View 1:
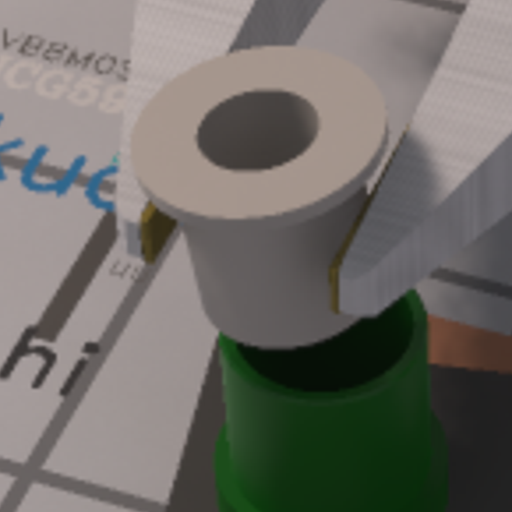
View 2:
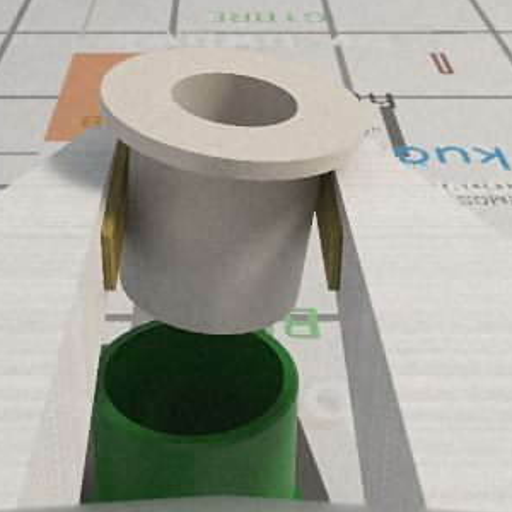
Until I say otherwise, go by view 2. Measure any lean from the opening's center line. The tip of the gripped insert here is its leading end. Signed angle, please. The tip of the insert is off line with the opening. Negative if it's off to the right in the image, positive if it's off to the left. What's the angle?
7°
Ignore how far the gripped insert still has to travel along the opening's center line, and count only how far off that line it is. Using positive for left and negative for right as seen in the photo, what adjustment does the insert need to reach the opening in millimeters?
+1.9 mm
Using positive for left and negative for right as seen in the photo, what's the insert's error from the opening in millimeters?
-1.9 mm
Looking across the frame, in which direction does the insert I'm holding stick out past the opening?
To the right.
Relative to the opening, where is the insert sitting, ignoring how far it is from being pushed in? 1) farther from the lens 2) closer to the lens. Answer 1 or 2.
1
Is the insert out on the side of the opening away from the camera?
Yes
